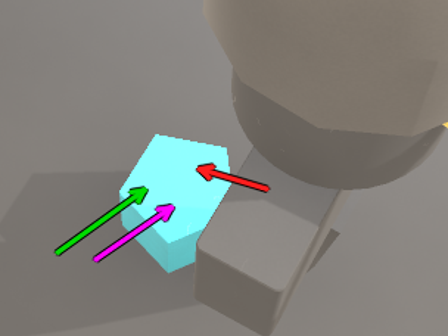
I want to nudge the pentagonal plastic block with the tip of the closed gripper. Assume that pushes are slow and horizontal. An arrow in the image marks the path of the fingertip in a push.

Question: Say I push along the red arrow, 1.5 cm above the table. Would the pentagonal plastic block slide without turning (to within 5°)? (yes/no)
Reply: no
